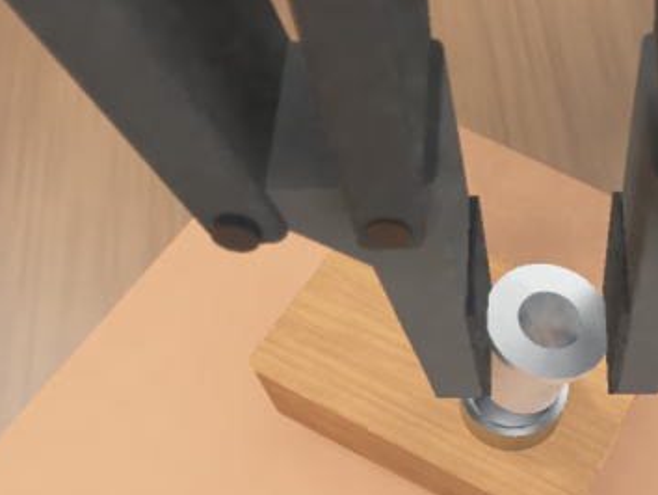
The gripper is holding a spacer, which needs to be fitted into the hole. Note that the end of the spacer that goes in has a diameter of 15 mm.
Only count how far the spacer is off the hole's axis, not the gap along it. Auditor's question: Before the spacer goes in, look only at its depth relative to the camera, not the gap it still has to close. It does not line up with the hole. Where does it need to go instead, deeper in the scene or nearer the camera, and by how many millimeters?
Deeper in the scene, 1.7 mm

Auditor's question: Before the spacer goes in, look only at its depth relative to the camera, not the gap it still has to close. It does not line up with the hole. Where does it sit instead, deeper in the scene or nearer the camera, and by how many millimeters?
Nearer the camera, 1.7 mm

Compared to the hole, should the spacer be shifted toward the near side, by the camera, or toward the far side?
Toward the far side, 1.7 mm.

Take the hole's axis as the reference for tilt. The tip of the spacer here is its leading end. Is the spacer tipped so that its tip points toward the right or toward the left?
Its tip points toward the left.

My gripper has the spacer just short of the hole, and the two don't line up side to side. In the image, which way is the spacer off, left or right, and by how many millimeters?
Right, 1.2 mm

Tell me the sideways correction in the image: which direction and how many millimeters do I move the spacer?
Left, 1.2 mm
